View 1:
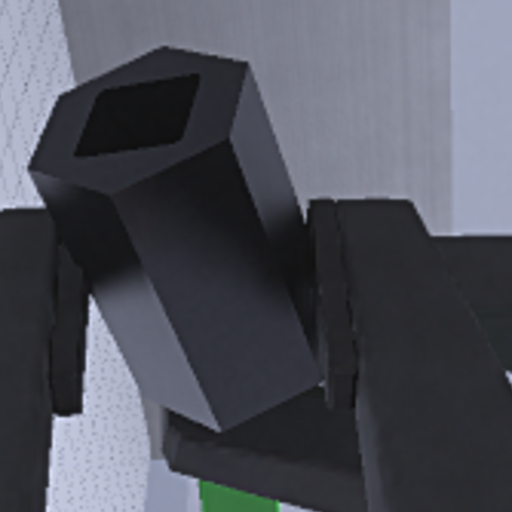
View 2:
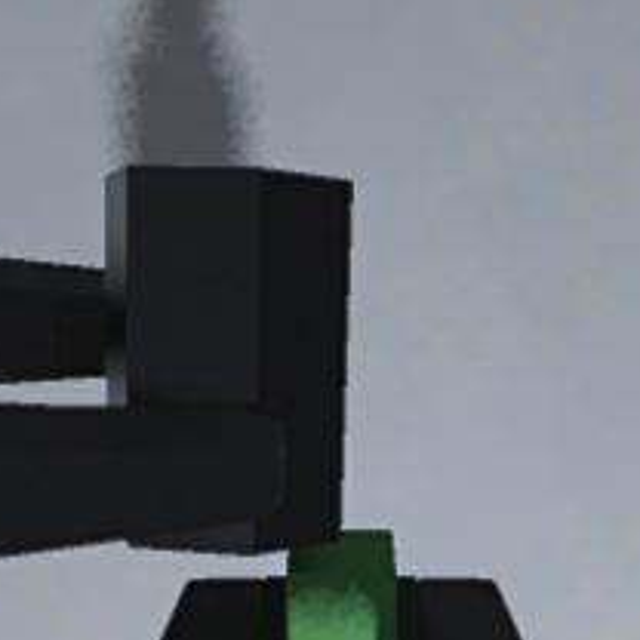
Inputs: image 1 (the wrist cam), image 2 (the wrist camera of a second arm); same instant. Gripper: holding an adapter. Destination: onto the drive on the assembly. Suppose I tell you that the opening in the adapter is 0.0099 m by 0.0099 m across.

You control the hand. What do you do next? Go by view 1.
Tilt the adapter's tail end 13° to the right and 2° nearer to the camera, pivoting on its leading end. Twist it 11° anticlockwise, as seen from its tail end. Move the adapter 1.3 mm to the left and 10.3 mm further from the camera. Then push it straight on.
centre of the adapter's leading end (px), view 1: (239, 351)
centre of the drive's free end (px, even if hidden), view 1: (222, 296)
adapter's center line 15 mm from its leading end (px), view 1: (192, 240)
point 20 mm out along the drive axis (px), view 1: (207, 146)
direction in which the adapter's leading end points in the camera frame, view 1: [0.32, 0.74, 0.59]
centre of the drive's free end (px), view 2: (341, 551)
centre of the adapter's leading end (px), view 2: (222, 534)
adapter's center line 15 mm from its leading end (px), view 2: (224, 358)
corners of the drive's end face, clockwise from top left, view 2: (289, 529), (392, 529), (397, 574), (285, 574)
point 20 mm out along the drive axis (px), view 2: (341, 327)
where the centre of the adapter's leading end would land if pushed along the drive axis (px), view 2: (223, 558)
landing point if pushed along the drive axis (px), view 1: (241, 367)

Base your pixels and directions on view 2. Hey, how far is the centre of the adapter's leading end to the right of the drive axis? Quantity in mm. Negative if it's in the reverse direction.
-10.3

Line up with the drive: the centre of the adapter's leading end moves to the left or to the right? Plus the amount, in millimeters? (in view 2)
right, 10.3 mm
